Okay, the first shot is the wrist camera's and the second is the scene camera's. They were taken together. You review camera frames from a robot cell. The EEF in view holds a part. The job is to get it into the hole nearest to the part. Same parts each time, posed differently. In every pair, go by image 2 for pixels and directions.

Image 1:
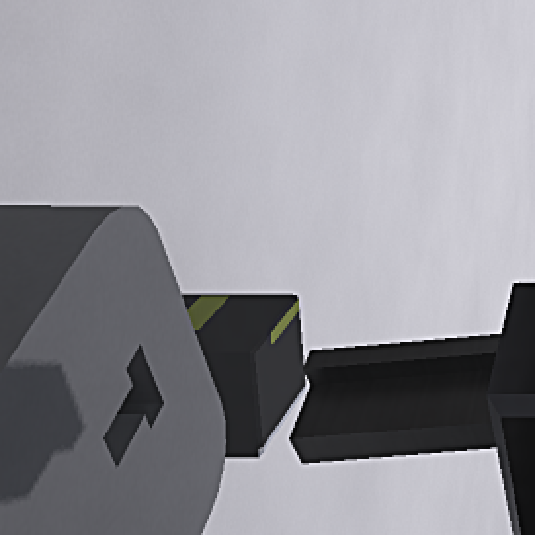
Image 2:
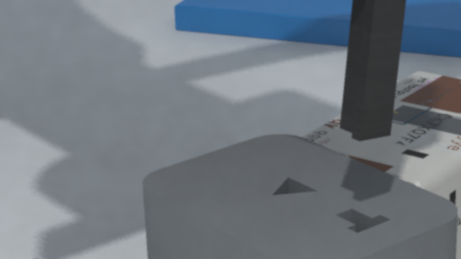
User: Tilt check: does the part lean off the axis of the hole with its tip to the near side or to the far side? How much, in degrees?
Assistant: 5.1° to the near side
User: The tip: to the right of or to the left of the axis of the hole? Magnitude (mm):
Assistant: 0 mm
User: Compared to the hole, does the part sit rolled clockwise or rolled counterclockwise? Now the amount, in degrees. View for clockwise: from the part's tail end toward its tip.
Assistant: 0.0°
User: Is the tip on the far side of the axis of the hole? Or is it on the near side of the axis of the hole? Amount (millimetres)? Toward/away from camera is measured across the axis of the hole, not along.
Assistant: 2 mm to the far side
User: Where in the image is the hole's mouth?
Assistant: x=358, y=218
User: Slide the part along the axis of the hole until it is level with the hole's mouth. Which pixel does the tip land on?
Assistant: x=360, y=215
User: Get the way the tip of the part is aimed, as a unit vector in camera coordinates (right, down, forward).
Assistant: [-0.06, 0.93, 0.37]

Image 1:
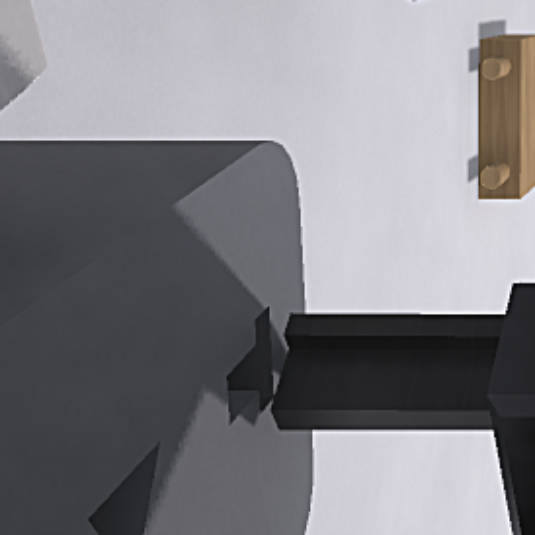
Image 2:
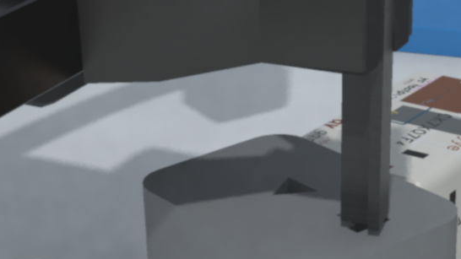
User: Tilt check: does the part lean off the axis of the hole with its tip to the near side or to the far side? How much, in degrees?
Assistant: 3.0° to the far side
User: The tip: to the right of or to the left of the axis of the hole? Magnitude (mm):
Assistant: 1 mm right
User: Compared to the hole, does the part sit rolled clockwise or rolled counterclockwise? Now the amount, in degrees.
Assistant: 33.7° counterclockwise
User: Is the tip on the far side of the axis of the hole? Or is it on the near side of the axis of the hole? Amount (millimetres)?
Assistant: 4 mm to the near side
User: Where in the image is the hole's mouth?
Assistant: x=358, y=218
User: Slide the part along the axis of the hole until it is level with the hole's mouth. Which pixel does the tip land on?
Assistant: x=363, y=227
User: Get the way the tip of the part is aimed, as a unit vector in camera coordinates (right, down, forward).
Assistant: [0.04, 0.87, 0.49]

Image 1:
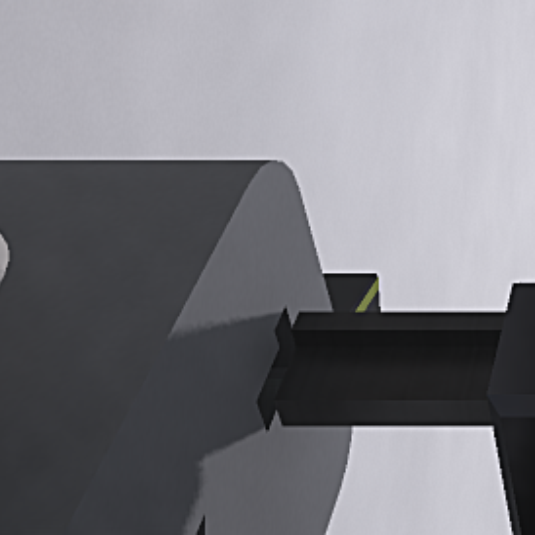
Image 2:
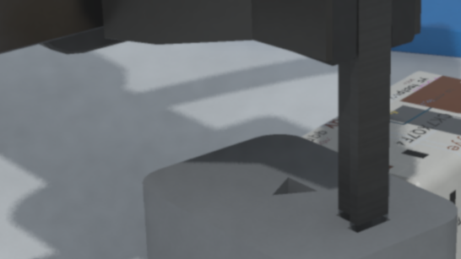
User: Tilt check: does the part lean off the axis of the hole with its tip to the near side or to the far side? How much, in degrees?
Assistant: 0.0°
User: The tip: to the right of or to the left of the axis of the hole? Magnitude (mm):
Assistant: 0 mm
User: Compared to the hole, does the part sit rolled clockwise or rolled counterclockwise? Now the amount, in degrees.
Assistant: 0.0°
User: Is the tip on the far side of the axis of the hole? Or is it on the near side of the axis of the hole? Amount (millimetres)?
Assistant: 0 mm
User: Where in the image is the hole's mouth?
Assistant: x=358, y=218
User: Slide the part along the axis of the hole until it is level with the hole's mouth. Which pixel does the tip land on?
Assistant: x=358, y=218
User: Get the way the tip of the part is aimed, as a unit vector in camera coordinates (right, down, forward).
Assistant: [0.05, 0.90, 0.44]

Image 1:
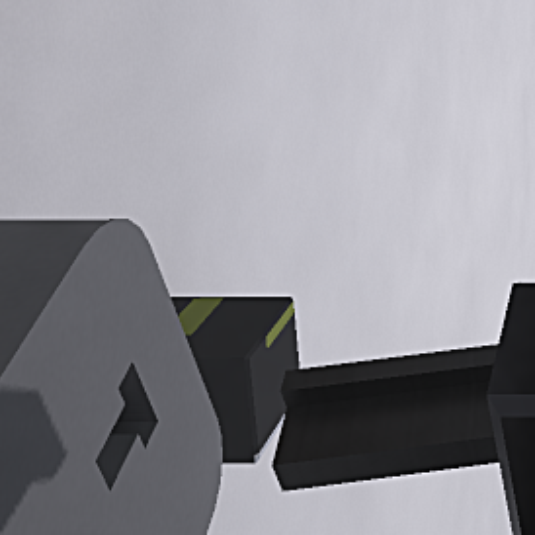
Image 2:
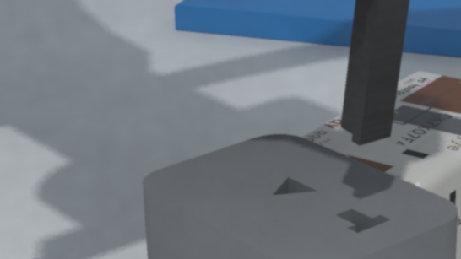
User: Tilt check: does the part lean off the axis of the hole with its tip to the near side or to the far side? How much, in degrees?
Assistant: 3.3° to the far side
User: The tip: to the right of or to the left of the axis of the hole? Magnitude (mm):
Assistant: 0 mm
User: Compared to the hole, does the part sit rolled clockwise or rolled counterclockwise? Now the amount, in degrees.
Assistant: 0.7° clockwise
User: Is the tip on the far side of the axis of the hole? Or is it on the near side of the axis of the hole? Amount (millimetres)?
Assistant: 5 mm to the far side
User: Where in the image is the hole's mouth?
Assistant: x=358, y=218
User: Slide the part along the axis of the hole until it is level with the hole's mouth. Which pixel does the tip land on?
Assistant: x=360, y=210
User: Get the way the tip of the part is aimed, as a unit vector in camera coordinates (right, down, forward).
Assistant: [-0.06, 0.86, 0.50]
